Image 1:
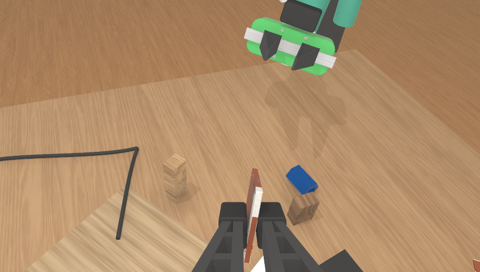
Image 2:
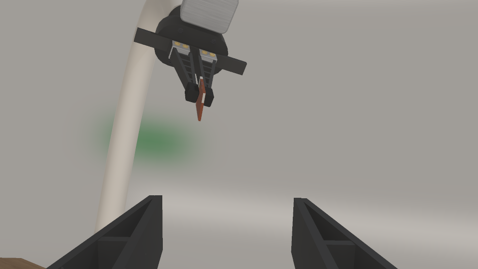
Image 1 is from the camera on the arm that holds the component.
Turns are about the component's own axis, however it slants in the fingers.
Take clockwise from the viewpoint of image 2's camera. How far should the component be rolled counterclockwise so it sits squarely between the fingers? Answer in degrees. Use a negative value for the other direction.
-10
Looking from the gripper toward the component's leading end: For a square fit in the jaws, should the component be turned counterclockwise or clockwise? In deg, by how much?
counterclockwise, 10°
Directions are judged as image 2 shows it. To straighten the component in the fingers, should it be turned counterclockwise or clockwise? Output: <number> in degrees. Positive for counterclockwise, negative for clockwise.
-10
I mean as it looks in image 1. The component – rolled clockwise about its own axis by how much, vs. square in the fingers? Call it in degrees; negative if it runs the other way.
10
